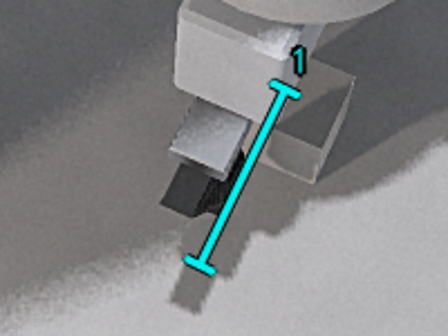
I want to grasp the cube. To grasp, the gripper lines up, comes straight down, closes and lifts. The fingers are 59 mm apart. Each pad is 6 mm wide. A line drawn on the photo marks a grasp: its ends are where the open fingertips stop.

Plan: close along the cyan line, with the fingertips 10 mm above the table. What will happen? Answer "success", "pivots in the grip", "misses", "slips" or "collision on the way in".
collision on the way in
